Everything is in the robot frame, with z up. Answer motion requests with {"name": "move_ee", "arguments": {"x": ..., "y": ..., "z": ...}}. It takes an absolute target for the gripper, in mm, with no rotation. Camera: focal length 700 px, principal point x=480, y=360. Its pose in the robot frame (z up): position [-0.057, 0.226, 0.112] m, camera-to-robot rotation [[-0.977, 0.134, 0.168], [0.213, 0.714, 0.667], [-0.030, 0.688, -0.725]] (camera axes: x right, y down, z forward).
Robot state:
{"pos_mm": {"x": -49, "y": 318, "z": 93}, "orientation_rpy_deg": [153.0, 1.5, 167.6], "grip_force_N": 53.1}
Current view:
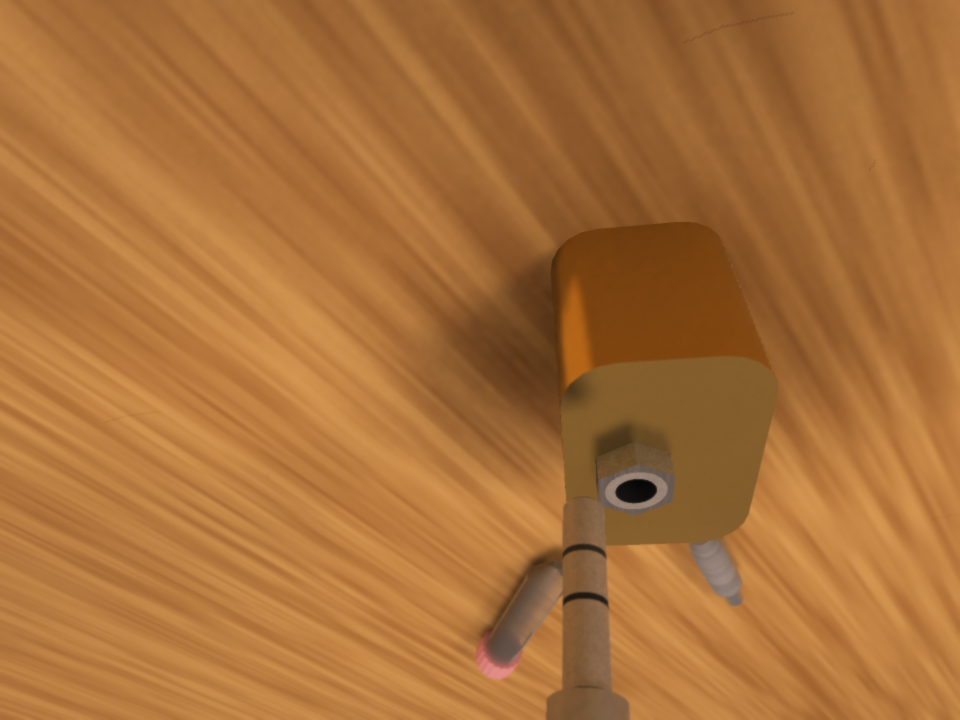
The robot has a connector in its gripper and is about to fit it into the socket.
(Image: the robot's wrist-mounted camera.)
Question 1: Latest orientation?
[153.0, 1.5, 167.6]
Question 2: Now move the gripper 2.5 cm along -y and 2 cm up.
{"name": "move_ee", "arguments": {"x": -49, "y": 293, "z": 113}}
